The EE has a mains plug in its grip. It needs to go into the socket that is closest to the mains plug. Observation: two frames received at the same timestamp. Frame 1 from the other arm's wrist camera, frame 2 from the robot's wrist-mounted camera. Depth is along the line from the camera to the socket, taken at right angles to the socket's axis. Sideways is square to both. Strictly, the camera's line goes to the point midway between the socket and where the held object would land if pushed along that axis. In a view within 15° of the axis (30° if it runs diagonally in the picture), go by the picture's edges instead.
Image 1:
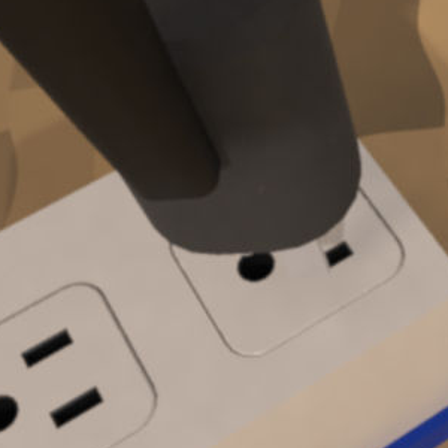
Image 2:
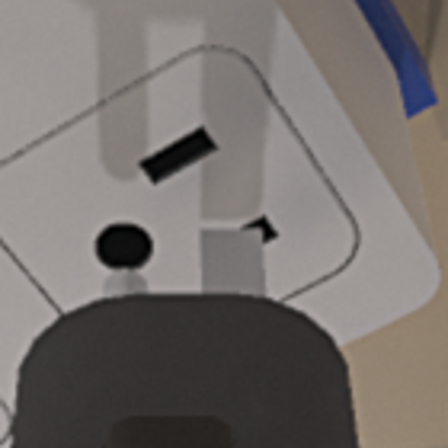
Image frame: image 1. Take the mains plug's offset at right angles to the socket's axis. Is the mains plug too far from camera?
No

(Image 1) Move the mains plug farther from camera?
Yes

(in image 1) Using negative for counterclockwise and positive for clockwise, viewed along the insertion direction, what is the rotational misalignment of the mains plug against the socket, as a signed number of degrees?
+32°

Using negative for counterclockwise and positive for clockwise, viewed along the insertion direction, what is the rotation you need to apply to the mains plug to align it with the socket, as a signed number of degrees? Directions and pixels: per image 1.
-32°

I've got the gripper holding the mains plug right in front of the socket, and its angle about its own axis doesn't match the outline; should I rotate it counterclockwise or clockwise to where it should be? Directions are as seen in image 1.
Rotate it 32° counterclockwise.
